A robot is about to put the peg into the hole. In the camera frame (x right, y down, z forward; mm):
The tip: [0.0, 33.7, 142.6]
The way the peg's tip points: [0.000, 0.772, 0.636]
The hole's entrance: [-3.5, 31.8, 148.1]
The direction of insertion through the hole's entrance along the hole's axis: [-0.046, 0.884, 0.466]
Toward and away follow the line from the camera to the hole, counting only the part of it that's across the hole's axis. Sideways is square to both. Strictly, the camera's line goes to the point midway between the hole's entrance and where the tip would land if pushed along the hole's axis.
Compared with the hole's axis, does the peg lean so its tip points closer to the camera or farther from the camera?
farther
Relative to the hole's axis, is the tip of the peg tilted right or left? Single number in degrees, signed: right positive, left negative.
2
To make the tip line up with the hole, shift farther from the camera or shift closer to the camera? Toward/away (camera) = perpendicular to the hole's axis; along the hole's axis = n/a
farther
